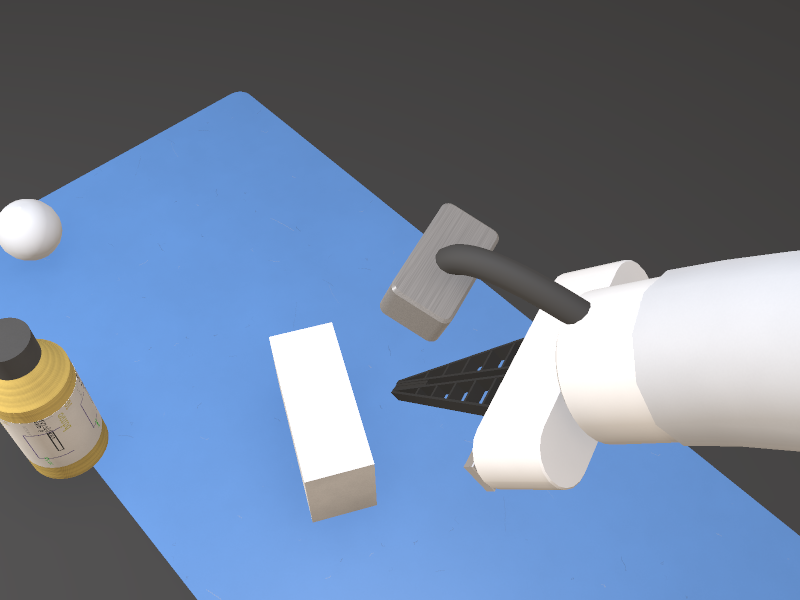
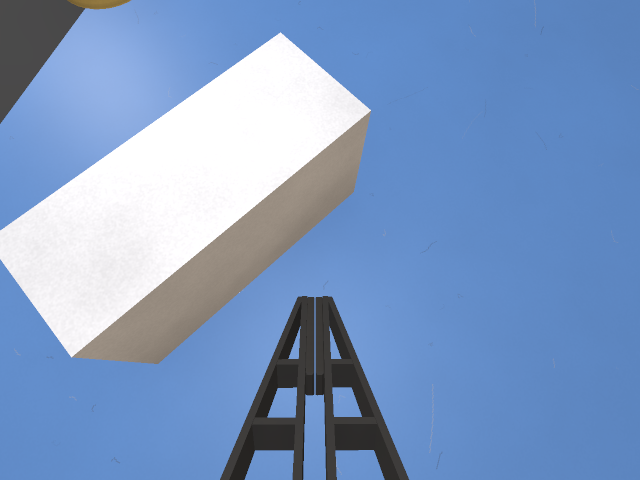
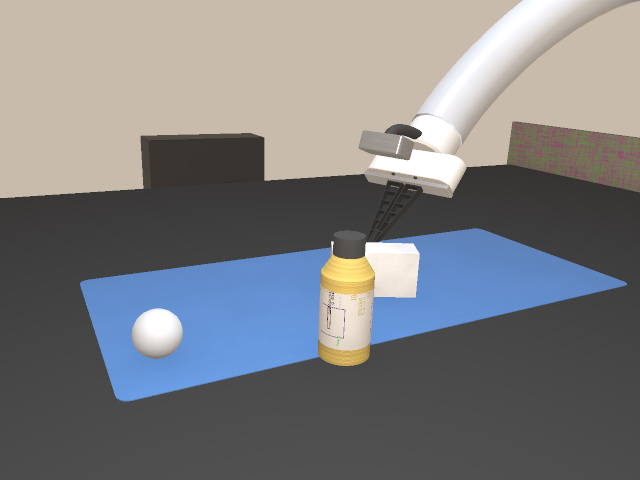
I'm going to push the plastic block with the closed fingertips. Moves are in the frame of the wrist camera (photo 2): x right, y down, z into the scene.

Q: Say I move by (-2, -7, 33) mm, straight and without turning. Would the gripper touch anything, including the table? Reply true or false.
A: false

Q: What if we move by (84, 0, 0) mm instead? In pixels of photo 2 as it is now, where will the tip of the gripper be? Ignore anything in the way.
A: (616, 306)

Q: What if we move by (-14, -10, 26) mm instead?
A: (274, 264)

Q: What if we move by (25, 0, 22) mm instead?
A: (390, 295)

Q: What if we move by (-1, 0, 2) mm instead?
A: (310, 305)

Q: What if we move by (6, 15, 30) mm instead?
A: (333, 336)

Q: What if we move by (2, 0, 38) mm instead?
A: (322, 289)

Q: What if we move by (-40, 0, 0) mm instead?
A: (172, 306)
